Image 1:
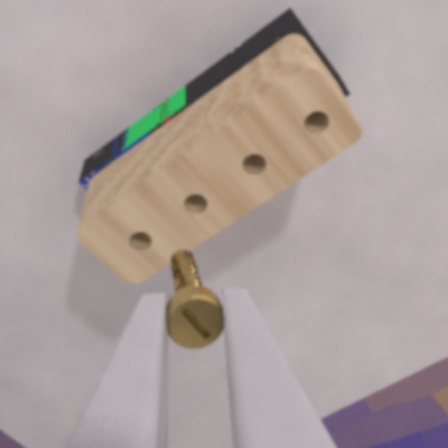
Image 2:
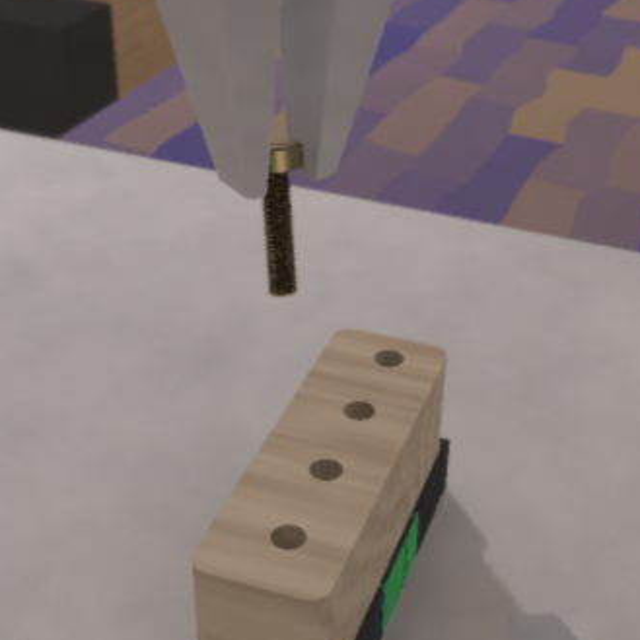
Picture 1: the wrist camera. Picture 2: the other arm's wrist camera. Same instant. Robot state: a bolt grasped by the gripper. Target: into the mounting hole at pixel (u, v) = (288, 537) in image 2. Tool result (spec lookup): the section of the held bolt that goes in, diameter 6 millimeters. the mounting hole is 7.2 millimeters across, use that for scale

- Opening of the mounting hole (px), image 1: [140, 241]
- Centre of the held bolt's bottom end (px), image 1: [182, 260]
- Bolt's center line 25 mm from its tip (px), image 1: [193, 312]
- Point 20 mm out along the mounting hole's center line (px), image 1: [136, 285]
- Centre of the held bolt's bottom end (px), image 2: [283, 292]
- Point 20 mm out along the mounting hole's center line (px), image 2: [288, 457]
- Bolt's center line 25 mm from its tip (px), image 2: [274, 167]
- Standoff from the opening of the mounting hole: 39.1 mm
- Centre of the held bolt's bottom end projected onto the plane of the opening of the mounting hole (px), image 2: [284, 447]
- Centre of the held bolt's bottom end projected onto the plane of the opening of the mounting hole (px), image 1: [182, 173]

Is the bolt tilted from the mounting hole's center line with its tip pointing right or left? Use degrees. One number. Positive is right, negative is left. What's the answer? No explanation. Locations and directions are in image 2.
4

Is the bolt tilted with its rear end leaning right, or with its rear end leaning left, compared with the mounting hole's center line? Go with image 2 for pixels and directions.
Left

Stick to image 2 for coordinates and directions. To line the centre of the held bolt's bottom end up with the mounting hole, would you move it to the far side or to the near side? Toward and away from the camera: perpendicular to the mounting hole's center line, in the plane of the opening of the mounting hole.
Near side

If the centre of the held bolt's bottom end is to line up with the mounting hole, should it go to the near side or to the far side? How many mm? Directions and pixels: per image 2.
Near side, 28.0 mm

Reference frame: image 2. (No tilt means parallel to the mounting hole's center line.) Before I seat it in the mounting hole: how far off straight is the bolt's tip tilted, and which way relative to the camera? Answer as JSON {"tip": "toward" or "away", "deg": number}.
{"tip": "toward", "deg": 17}

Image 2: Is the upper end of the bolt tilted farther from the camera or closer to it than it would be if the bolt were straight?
farther
